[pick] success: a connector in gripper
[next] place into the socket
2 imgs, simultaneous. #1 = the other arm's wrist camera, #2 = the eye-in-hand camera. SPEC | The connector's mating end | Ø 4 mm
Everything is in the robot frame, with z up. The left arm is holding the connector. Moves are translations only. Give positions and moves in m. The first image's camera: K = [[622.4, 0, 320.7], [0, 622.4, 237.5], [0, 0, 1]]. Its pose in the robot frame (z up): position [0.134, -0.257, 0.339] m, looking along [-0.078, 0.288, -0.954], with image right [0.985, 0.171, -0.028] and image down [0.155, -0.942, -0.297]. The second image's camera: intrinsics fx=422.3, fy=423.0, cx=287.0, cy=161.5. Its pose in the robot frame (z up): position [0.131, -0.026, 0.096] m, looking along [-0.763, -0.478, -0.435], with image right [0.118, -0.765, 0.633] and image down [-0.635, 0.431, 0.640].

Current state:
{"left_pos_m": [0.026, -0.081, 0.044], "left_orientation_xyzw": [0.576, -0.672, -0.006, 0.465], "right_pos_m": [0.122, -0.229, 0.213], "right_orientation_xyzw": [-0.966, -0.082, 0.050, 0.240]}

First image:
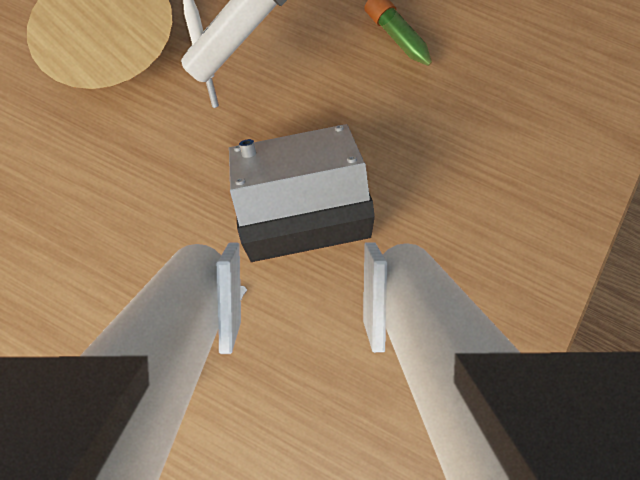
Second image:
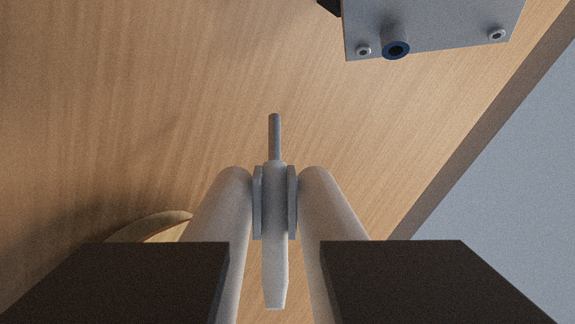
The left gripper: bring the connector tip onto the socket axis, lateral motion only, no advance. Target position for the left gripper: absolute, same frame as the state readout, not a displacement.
[0.050, -0.104, 0.068]
